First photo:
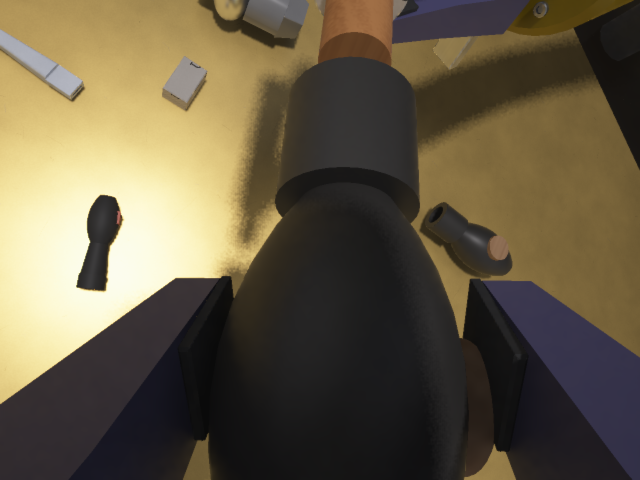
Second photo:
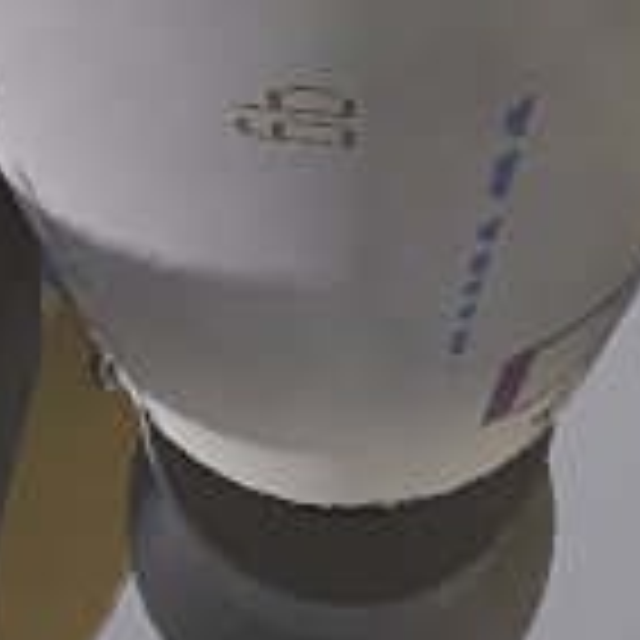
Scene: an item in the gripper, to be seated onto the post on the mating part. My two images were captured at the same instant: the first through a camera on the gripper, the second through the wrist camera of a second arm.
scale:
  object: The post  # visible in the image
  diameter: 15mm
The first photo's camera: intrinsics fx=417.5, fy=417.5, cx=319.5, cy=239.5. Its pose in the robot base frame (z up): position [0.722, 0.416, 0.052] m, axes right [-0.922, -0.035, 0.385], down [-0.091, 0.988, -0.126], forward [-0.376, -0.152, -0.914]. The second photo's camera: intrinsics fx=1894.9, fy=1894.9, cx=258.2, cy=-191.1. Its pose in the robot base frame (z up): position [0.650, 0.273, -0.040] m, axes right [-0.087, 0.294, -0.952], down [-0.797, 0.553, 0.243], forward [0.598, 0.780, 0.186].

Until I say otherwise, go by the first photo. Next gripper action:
It's lined up and straight, so push it straight on.
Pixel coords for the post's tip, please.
(354, 64)
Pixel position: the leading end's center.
(351, 107)
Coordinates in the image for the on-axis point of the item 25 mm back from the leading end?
(345, 222)
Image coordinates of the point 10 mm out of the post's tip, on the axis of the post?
(351, 101)
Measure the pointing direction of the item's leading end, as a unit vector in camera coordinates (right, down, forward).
[0.07, -0.90, 0.43]
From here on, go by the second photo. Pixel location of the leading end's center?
(346, 380)
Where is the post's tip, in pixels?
(347, 337)
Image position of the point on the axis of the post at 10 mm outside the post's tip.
(347, 373)
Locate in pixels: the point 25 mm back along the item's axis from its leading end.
(342, 456)
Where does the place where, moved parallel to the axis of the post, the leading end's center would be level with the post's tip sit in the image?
(347, 339)
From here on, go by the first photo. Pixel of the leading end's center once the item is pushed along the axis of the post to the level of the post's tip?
(354, 64)
